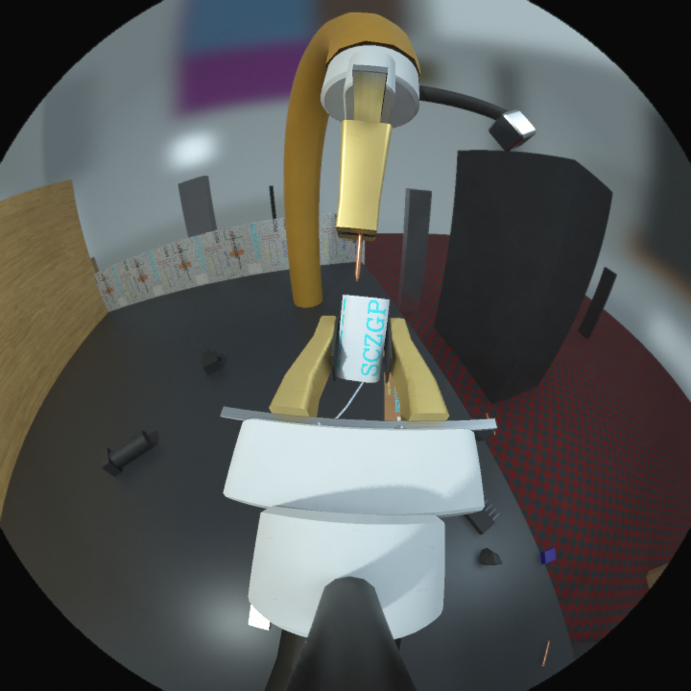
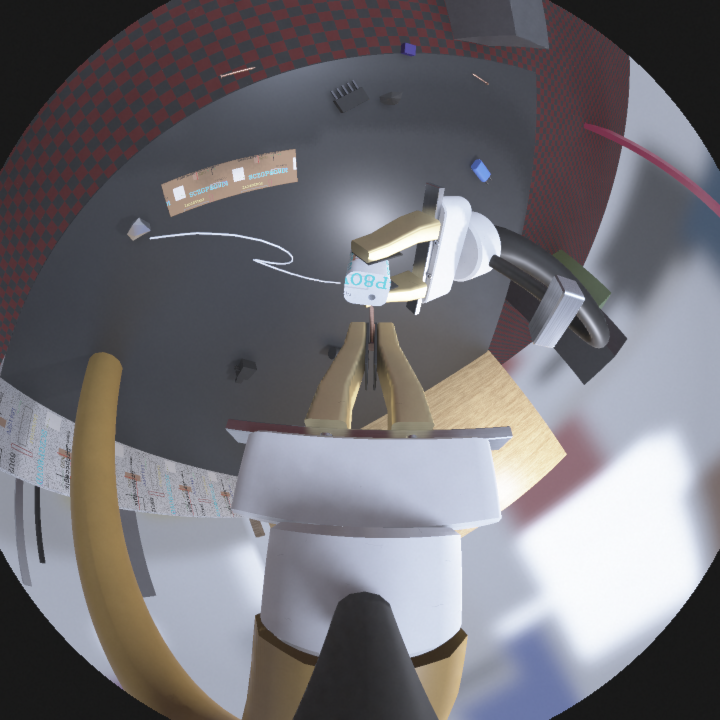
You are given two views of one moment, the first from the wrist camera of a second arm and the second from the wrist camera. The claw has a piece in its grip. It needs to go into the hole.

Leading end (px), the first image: [356, 281]
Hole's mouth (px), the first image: [356, 296]
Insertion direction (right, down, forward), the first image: [-0.10, 0.98, 0.20]
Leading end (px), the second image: [371, 305]
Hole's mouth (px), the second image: [371, 297]
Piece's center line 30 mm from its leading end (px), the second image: [372, 336]
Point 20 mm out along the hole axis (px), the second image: [371, 315]
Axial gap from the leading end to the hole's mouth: 8.6 mm
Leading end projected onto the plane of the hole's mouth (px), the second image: [371, 298]
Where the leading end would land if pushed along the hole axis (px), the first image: [355, 296]
